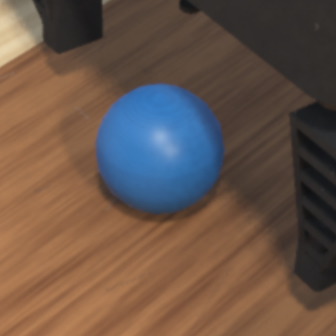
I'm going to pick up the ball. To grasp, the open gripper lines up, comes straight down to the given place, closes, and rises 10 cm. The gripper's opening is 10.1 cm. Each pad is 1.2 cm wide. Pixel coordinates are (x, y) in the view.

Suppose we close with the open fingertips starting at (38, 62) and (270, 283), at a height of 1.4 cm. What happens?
It's held firmly, and lifts cleanly.
